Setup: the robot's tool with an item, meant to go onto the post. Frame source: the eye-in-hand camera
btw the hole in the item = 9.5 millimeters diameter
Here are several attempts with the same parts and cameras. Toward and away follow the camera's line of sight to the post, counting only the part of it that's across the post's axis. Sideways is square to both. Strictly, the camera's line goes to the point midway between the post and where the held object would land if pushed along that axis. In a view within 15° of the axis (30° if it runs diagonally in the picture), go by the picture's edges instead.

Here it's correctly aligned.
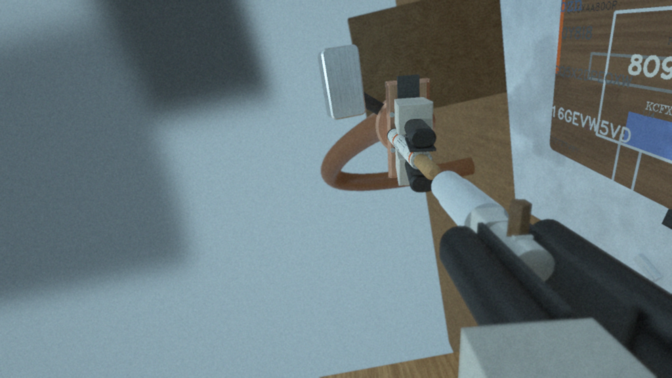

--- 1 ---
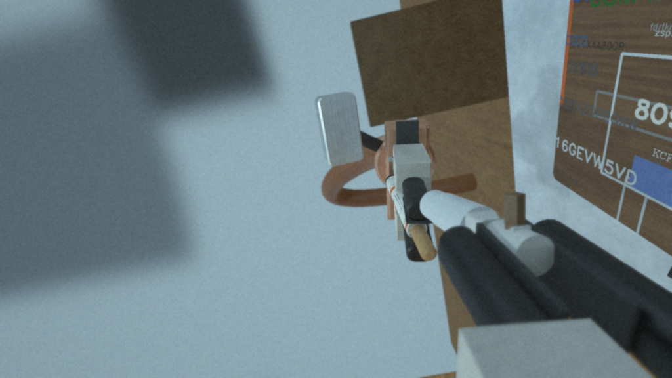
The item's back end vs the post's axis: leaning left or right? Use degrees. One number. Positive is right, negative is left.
+11

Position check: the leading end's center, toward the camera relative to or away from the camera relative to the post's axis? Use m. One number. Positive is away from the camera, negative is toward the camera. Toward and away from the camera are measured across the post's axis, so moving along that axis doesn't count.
-0.0260

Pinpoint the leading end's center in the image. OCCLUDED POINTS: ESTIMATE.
(434, 204)

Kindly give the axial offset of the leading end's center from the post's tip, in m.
0.0017 m

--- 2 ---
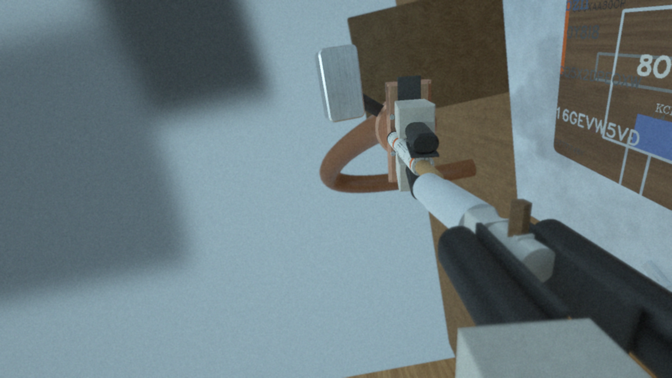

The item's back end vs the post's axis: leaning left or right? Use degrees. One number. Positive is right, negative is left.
+9

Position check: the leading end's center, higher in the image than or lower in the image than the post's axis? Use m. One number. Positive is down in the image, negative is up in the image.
-0.0001

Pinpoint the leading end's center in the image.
(427, 187)

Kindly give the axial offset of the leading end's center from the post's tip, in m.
0.0099 m
